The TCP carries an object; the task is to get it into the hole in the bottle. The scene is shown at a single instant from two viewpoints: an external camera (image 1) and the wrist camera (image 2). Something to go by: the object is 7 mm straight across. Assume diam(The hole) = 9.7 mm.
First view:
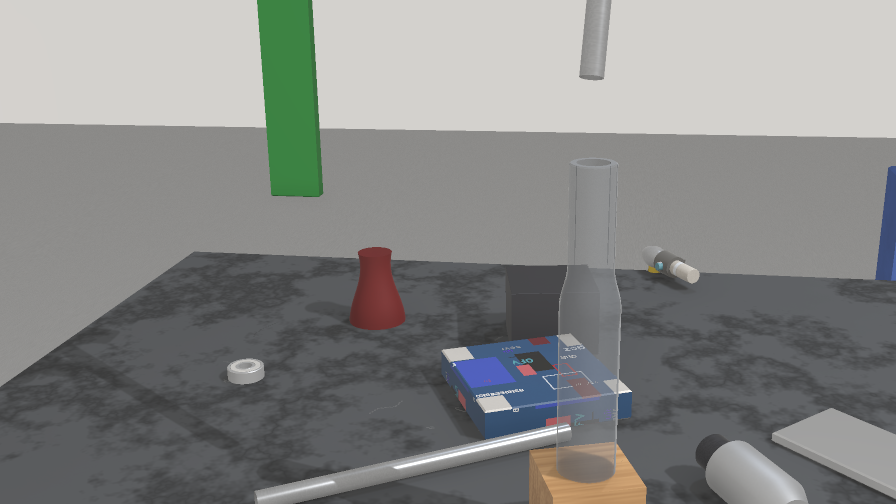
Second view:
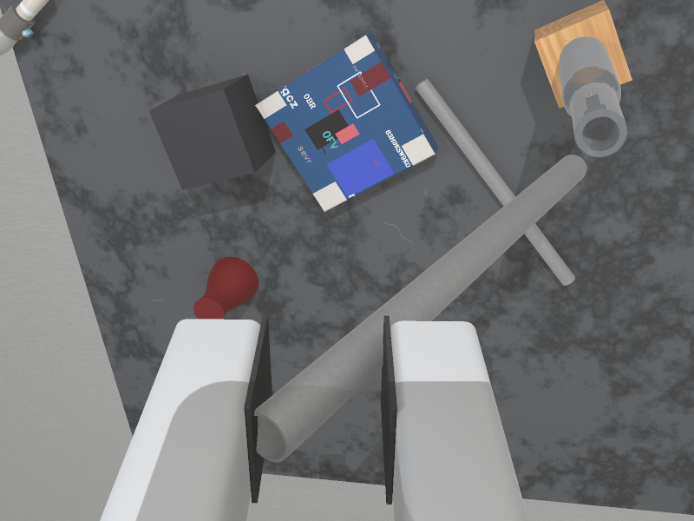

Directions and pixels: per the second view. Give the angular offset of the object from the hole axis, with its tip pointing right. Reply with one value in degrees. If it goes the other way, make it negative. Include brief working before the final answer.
Tip at (572, 168)
50 mm back along its center line: (493, 238)
If it were straight, that would be at (582, 257)
The difference has a component of 84.6 px left
At about 5.34 px/mm, that's 84.6 / 5.34 = 15.8 mm
Its back end leans asin(15.8 / 50) = 18° that way, so its tip points right
So: +18

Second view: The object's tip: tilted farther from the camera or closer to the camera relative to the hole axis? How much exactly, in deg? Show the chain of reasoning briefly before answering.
Tip at (572, 168)
50 mm back along its center line: (493, 238)
If it were straight, that would be at (582, 257)
The difference has a component of 27.6 px closer to the camera
At about 4.69 px/mm, that's 27.6 / 4.69 = 5.9 mm
Its back end leans asin(5.9 / 50) = 7° that way, so its tip points farther from the camera
So: 7° farther

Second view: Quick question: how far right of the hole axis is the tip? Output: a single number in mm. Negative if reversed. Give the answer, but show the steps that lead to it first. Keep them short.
Tip at (572, 168), hole at (600, 134)
Gap along the axis ≈ 22.7 mm
Pushed straight in, it lands at (569, 140)
Its miss has a component of 31.8 px left
Scale that way ≈ 3.86 px/mm
Offset = 31.8 / 3.86 = 8.2 mm
So: -8.2
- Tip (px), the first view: (591, 77)
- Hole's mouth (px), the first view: (593, 162)
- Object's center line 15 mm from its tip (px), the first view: (596, 25)
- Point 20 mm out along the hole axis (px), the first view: (595, 91)
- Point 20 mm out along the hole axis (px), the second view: (606, 158)
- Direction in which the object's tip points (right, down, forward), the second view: [0.55, -0.37, 0.75]
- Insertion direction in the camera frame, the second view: [0.24, -0.45, 0.86]
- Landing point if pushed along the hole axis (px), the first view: (589, 156)

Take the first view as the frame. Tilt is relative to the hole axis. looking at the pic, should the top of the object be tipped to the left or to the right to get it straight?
left

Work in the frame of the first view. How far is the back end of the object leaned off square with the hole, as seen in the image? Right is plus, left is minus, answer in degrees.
4°
